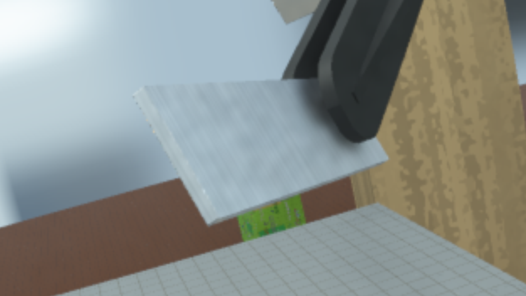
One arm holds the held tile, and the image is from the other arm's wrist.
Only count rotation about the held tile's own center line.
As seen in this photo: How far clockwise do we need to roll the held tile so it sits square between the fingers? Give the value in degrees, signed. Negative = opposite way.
14

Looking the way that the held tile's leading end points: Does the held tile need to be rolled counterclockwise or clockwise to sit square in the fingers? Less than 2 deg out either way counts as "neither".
Counterclockwise
